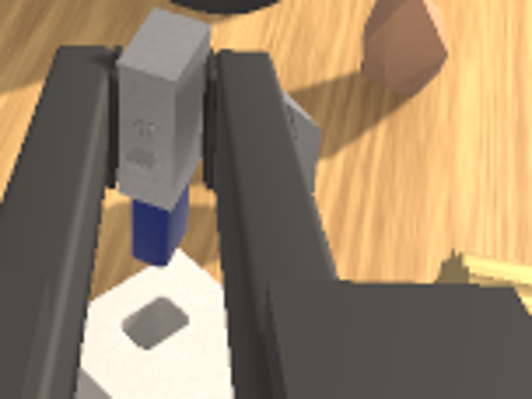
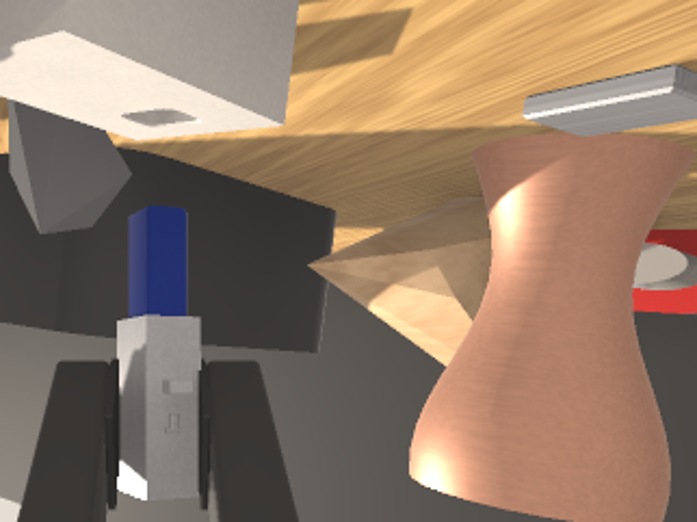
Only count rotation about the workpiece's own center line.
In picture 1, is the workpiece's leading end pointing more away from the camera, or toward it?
Away
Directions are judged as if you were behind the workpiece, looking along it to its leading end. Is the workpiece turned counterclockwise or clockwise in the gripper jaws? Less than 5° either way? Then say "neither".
Clockwise
